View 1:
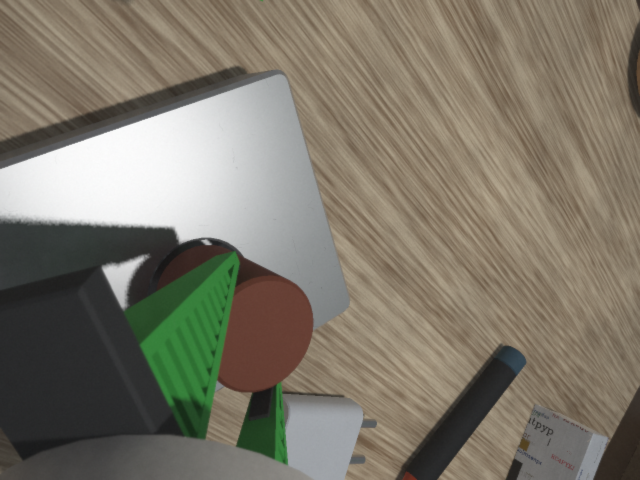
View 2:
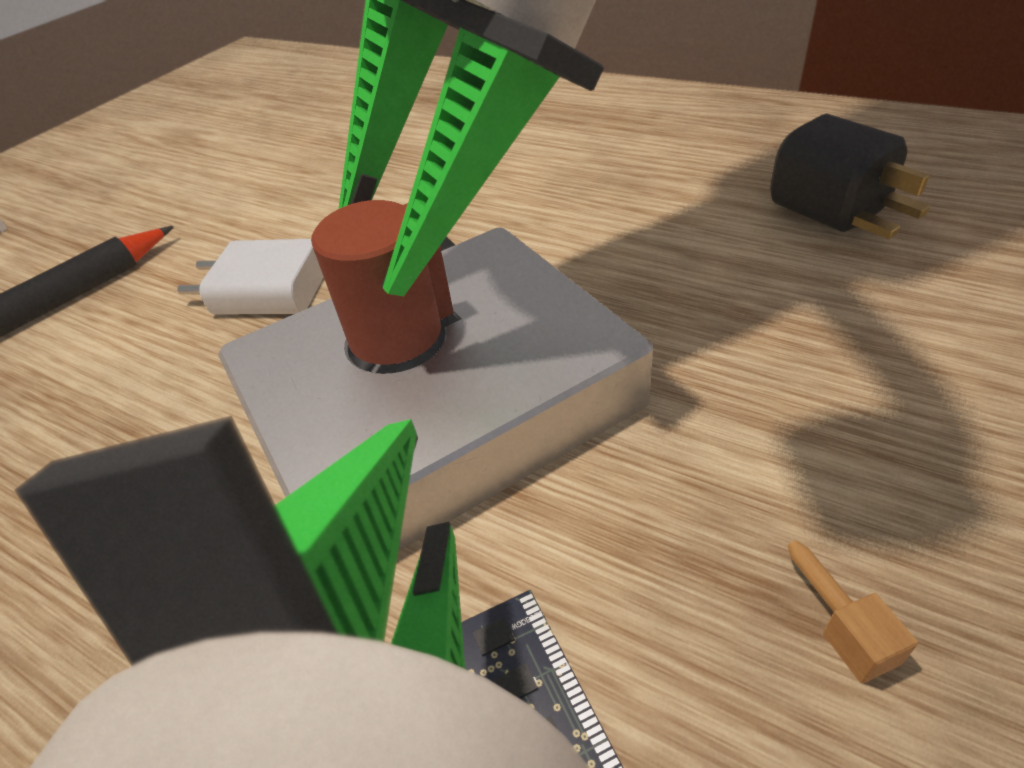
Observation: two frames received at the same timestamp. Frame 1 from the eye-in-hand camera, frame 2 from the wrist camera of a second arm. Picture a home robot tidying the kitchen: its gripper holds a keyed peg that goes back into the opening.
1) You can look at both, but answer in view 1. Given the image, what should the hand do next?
It's lined up and straight, so guide it straight in.
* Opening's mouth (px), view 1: (202, 290)
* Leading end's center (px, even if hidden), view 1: (203, 291)
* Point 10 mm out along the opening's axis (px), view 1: (214, 299)
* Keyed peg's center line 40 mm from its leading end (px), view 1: (258, 331)
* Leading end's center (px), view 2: (395, 334)
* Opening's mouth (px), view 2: (395, 337)
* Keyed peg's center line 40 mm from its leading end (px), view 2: (366, 235)
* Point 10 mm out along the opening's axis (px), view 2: (389, 315)
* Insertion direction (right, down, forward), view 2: [0.10, 0.70, 0.70]
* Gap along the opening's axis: 1.3 mm
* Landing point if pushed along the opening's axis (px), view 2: (396, 337)
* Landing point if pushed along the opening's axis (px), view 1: (202, 290)
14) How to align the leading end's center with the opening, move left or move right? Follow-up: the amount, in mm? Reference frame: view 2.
Left, 0.1 mm
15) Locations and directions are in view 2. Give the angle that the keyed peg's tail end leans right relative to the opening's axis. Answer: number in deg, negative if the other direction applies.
0
